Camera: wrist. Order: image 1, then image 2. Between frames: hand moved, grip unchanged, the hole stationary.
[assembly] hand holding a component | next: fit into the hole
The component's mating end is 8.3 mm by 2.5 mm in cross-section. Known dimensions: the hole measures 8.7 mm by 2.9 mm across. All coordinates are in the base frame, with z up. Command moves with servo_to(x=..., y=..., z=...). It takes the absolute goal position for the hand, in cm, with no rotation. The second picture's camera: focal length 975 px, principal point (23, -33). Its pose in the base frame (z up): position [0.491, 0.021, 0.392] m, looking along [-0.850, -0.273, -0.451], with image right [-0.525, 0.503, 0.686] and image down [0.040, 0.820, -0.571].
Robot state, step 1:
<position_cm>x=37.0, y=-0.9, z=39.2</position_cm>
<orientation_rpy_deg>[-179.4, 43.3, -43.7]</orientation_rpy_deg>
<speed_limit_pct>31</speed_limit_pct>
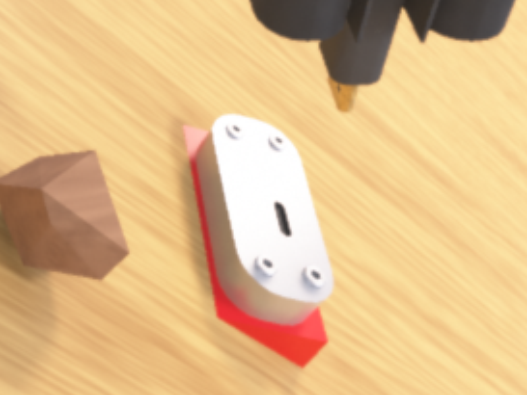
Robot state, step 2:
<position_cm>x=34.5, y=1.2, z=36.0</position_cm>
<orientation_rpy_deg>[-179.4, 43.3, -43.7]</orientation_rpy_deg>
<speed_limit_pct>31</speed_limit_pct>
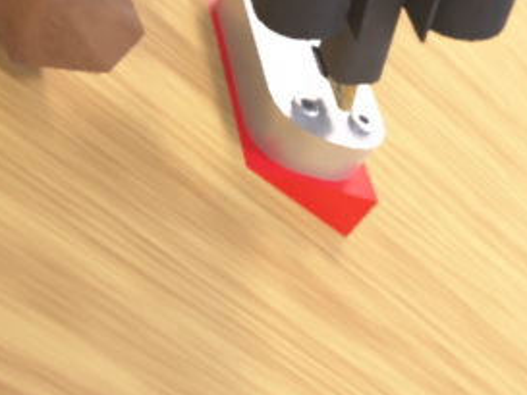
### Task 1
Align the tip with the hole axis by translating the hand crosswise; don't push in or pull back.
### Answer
servo_to(x=33.8, y=0.5, z=36.0)
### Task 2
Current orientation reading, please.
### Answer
[-179.4, 43.3, -43.7]
